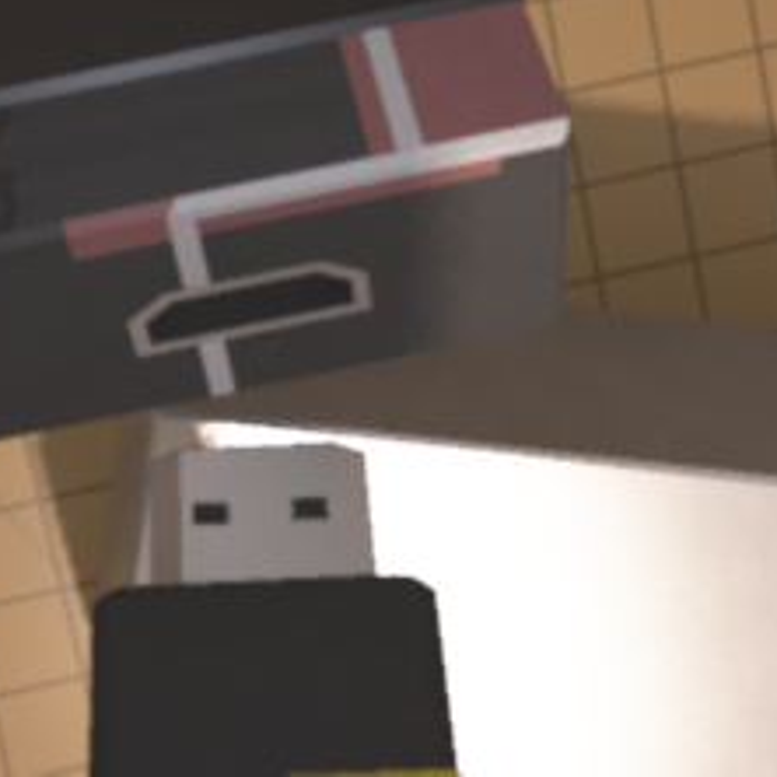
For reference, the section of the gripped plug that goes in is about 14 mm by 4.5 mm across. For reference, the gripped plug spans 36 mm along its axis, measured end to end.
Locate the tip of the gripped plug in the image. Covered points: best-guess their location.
(258, 456)
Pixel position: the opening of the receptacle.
(249, 305)
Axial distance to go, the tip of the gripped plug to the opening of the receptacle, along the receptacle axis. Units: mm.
9 mm
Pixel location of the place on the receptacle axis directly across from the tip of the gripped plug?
(274, 437)
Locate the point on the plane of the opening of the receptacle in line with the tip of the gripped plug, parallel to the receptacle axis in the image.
(234, 325)
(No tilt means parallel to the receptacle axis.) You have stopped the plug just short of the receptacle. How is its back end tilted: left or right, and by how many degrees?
Left, 8°
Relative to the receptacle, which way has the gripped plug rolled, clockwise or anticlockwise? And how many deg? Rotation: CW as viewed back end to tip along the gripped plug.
Clockwise, 3 deg
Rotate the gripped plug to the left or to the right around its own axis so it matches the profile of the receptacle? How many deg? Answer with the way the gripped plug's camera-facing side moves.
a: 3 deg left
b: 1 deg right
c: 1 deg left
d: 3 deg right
a
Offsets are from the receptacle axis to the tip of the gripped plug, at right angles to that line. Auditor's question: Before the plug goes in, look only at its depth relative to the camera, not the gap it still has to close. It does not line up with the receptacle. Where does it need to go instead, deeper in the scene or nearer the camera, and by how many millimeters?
Nearer the camera, 2 mm
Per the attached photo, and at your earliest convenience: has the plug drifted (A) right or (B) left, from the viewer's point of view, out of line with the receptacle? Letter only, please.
B
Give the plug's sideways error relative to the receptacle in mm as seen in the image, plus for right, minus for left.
-1 mm
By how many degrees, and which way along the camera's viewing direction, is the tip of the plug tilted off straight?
3° toward the camera
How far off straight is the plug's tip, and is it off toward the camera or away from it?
3°, toward the camera
